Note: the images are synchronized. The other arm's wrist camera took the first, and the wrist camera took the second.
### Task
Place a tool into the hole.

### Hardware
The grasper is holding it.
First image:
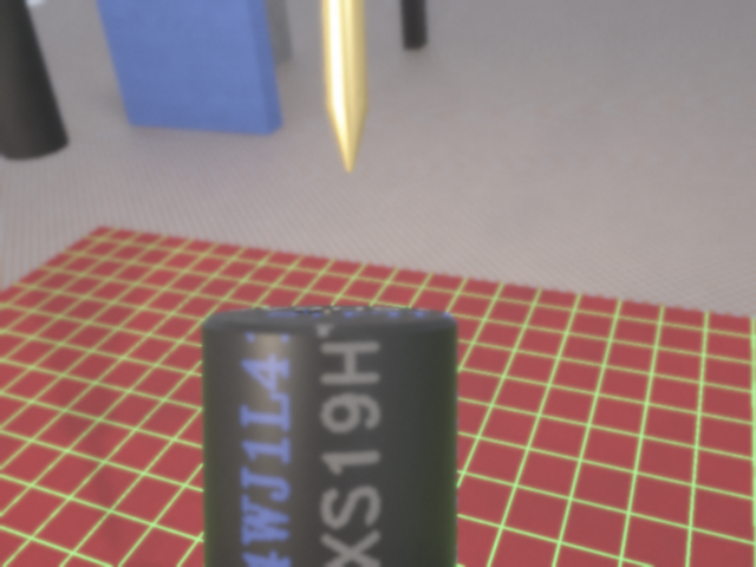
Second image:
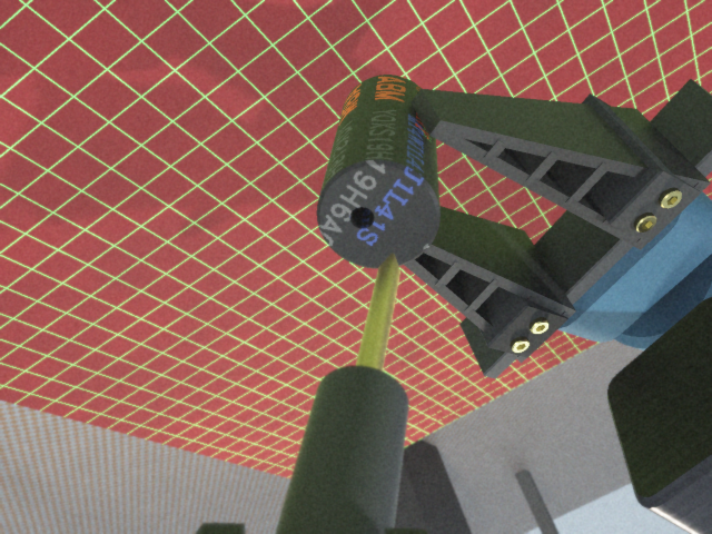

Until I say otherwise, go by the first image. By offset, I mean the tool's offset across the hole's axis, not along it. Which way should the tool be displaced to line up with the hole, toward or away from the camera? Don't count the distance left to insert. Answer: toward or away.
away
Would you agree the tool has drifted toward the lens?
Yes
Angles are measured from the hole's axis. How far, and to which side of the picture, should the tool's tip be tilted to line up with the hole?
2° to the left
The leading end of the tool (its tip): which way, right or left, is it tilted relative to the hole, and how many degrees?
Right, 2°
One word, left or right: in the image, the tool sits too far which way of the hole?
right
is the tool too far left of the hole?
no
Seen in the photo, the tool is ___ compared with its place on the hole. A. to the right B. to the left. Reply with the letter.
A
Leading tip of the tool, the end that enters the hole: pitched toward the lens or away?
Toward the lens
